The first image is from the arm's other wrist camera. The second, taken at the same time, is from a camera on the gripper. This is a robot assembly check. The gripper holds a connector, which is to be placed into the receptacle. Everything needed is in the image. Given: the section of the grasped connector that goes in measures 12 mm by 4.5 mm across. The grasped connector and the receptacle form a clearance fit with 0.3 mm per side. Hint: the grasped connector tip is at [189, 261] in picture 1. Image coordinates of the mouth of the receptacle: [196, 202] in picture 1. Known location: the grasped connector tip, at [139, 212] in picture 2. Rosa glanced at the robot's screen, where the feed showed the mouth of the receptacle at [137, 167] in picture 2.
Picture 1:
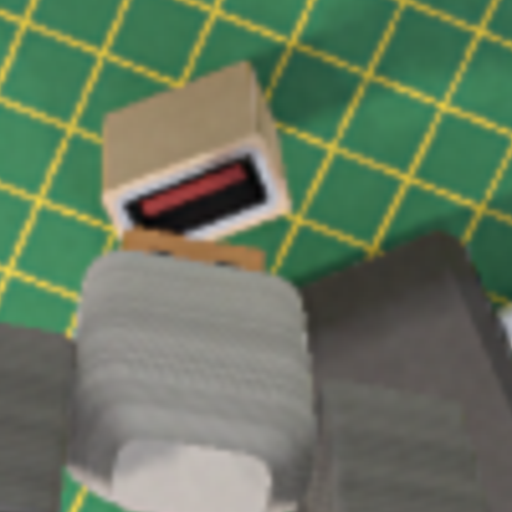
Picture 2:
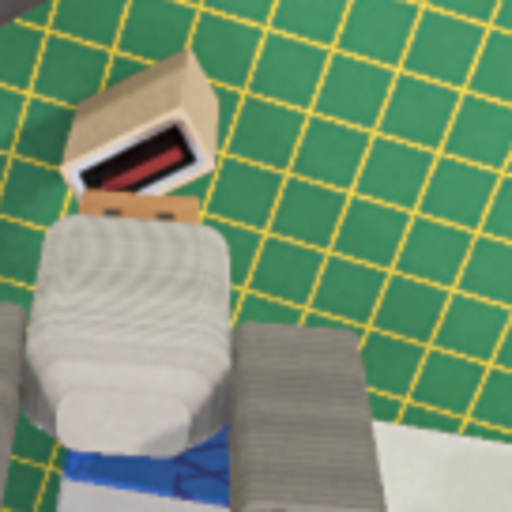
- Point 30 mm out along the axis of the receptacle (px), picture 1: [208, 334]
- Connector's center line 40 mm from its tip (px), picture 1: [190, 460]
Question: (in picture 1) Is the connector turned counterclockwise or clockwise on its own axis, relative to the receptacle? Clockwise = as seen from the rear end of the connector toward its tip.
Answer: Clockwise
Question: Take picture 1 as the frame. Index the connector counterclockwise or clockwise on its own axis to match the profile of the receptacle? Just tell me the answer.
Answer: Counterclockwise
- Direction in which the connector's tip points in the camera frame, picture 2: [0.03, -0.45, 0.89]
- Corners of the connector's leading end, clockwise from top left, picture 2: [82, 188], [199, 197], [195, 237], [79, 228]
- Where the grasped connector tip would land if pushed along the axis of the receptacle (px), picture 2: [146, 165]
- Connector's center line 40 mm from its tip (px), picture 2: [124, 401]
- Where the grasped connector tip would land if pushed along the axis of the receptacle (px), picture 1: [185, 203]
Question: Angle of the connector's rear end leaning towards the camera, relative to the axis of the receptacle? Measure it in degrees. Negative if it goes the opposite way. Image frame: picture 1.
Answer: 2
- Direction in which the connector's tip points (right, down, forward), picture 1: [-0.01, -0.37, 0.93]
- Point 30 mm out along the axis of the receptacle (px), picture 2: [118, 277]
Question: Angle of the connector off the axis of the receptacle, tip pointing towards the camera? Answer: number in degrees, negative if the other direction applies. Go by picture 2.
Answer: 1
